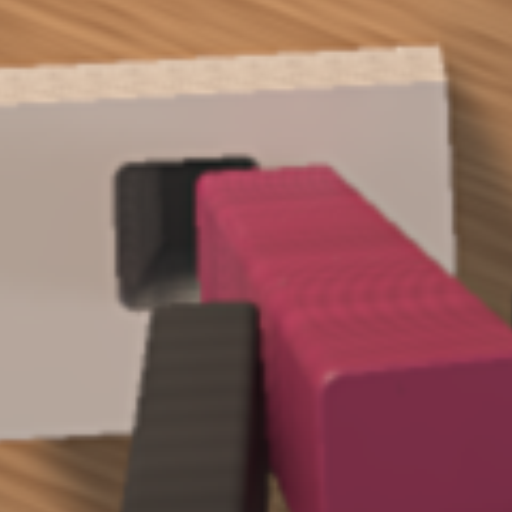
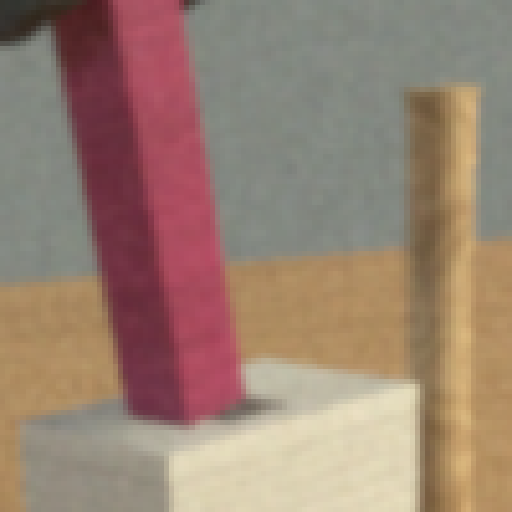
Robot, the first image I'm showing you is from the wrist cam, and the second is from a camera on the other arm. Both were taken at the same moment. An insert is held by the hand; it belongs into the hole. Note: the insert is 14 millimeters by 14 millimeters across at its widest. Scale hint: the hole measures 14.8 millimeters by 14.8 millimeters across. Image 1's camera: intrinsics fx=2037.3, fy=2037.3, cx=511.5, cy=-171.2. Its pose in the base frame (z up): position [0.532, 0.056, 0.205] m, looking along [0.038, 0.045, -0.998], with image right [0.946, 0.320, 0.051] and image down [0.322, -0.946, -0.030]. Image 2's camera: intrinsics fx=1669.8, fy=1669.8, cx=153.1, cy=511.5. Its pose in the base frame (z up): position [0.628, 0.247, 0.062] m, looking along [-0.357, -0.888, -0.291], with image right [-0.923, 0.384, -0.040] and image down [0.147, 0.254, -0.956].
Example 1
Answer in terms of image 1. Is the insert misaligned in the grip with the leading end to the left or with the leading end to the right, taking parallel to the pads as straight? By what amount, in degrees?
9° left
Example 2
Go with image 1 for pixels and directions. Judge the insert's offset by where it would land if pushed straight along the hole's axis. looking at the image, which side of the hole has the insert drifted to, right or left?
right
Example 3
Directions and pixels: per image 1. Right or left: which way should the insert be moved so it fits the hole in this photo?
left
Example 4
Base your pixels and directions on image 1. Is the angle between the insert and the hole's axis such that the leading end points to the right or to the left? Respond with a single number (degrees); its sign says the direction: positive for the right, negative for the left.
-11
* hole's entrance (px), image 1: [190, 233]
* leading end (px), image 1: [269, 239]
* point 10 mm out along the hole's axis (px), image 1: [178, 251]
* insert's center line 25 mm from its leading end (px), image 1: [303, 287]
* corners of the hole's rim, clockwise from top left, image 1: [111, 162], [262, 154], [268, 304], [117, 313]
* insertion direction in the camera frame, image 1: [-0.05, 0.03, 1.00]
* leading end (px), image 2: [186, 407]
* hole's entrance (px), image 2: [225, 407]
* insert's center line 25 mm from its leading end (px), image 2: [157, 249]
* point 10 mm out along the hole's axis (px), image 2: [224, 343]
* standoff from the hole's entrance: 1 mm
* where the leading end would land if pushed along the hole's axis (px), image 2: [186, 416]
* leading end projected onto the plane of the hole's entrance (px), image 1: [270, 236]
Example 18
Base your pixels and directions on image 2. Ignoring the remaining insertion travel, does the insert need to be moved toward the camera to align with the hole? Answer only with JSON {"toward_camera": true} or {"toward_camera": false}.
{"toward_camera": false}
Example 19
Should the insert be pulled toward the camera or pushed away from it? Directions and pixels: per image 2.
pushed
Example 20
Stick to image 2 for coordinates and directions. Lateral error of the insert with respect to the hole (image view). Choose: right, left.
Left
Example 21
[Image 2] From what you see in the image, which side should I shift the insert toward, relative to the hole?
The right
